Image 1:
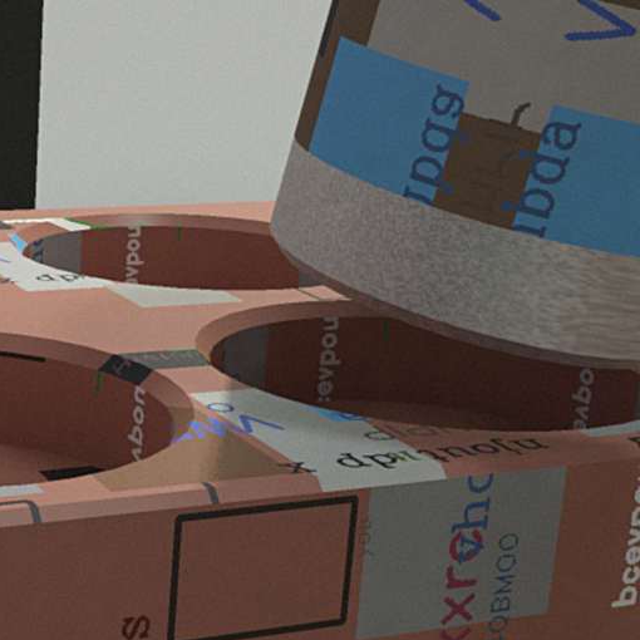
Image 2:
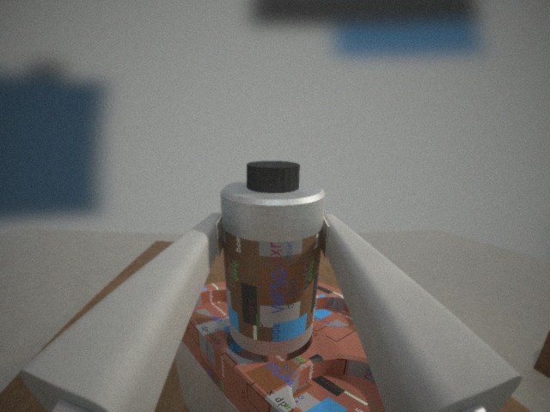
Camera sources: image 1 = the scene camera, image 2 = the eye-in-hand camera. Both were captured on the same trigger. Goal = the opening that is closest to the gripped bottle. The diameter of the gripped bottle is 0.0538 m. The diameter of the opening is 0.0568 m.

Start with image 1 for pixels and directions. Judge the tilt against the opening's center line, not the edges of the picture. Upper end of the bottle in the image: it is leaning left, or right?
right

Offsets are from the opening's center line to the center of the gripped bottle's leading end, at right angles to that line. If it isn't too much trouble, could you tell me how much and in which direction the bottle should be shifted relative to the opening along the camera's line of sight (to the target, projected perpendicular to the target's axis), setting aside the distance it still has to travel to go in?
1.9 mm toward the camera

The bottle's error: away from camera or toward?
Away from the camera.

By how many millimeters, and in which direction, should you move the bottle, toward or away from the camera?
1.9 mm toward the camera

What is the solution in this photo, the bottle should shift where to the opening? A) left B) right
A

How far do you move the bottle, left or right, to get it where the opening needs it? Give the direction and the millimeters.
4.0 mm left

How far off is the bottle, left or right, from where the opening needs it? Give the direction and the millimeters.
4.0 mm right
